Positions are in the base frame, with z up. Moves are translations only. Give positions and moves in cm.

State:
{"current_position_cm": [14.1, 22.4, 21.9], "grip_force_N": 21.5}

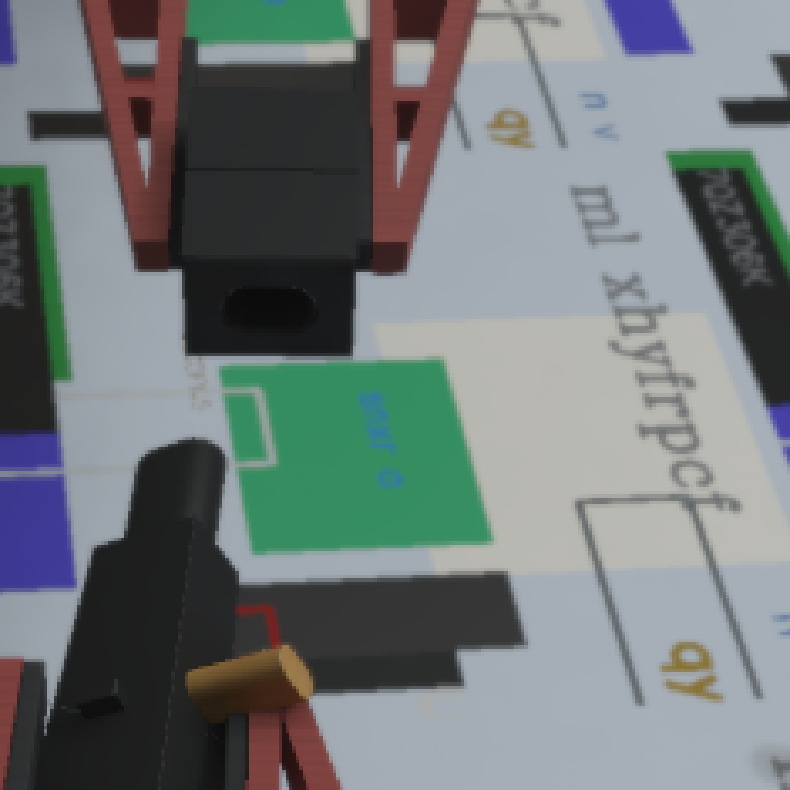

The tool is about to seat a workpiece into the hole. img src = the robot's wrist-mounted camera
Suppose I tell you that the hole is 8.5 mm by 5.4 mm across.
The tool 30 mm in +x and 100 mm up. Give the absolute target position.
[17.1, 22.4, 31.9]

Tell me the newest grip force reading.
21.5 N
